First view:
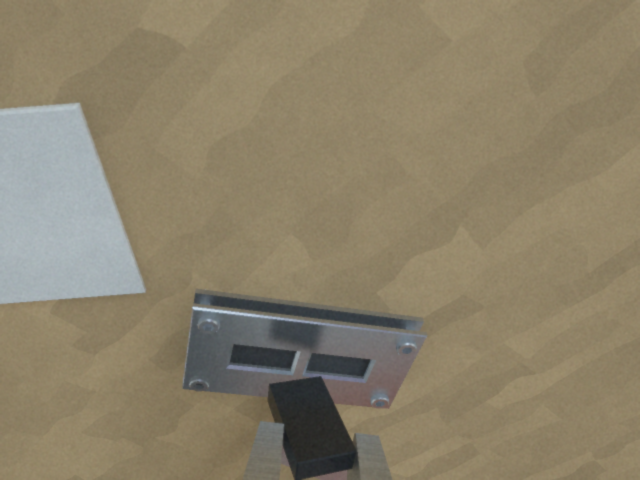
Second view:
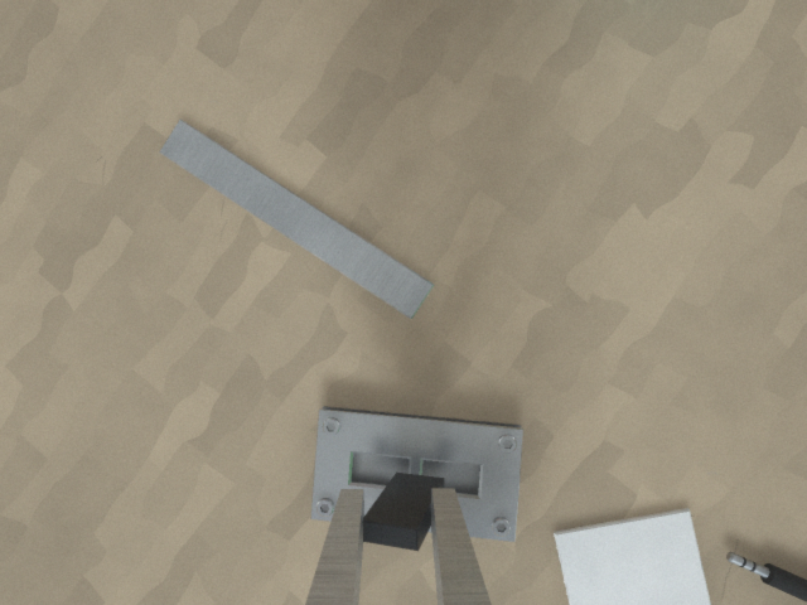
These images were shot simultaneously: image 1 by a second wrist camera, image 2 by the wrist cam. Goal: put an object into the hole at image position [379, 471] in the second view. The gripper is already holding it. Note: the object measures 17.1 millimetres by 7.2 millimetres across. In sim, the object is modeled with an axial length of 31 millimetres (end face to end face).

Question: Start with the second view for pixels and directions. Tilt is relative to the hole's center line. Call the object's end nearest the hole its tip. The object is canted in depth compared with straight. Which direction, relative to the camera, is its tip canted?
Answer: Toward the camera
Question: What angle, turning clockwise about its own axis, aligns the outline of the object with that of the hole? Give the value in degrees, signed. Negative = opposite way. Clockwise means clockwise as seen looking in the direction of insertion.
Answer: 5
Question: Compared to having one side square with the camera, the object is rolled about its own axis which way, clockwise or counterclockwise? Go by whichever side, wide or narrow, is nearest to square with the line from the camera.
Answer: counterclockwise
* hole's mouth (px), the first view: (338, 368)
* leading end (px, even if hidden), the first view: (294, 387)
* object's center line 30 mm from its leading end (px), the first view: (325, 464)
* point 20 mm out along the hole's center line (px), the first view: (343, 421)
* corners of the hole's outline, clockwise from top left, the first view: (312, 354), (372, 361), (364, 381), (305, 374)
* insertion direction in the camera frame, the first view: [-0.05, -0.64, 0.77]
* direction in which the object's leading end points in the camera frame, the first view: [-0.32, -0.48, 0.82]
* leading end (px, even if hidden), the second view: (420, 484)
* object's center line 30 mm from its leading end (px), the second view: (390, 534)
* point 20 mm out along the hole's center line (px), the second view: (372, 489)
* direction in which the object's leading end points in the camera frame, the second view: [0.33, -0.18, 0.93]
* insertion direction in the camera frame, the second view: [0.09, 0.00, 1.00]
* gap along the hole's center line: 9.5 mm
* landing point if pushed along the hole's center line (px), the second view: (422, 475)
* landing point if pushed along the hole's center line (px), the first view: (293, 363)
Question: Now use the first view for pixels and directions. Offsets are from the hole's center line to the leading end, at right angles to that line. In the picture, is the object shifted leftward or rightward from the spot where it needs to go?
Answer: It's shifted leftward.
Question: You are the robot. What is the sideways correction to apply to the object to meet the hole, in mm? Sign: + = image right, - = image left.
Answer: +14.8 mm
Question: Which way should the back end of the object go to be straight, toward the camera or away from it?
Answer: Away from the camera, by 8°.
